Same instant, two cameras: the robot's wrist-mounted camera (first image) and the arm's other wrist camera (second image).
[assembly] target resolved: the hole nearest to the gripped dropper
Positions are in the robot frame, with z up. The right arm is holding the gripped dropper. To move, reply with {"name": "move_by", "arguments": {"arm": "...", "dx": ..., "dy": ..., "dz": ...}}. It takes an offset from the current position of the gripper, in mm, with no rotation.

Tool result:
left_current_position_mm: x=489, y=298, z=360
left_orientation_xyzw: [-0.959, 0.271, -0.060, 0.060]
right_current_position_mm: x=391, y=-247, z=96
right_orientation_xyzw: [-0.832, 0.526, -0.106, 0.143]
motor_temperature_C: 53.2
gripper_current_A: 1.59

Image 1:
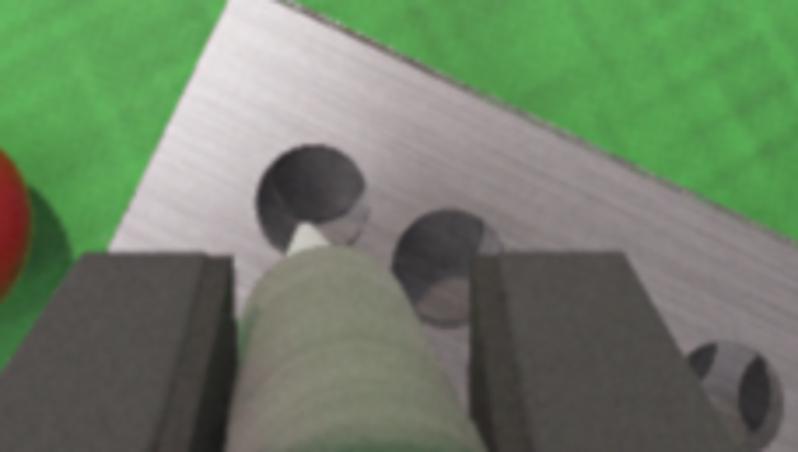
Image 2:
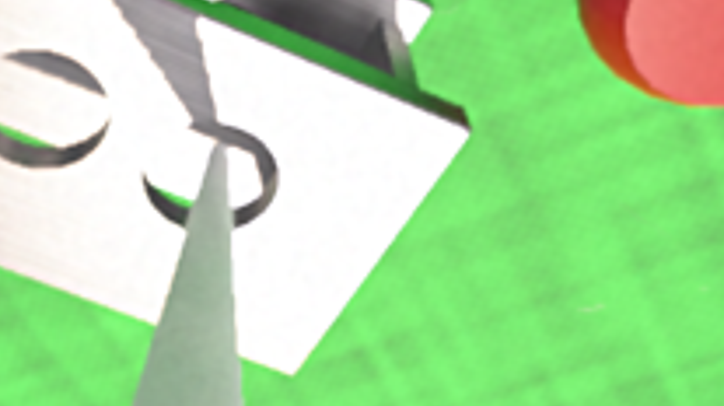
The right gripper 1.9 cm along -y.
{"name": "move_by", "arguments": {"arm": "right", "dx": 0, "dy": -19, "dz": 0}}

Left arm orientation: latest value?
[-0.959, 0.271, -0.060, 0.060]
